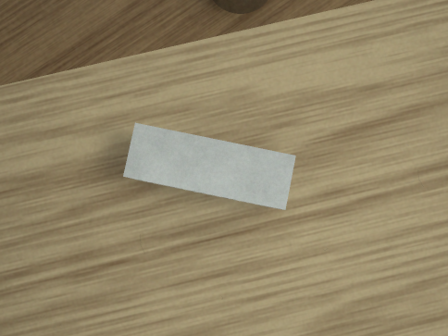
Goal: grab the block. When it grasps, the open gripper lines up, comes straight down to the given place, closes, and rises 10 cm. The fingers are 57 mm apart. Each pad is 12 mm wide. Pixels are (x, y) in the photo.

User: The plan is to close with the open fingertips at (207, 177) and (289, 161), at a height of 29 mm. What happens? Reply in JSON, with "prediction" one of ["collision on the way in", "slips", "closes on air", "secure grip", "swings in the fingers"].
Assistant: {"prediction": "collision on the way in"}
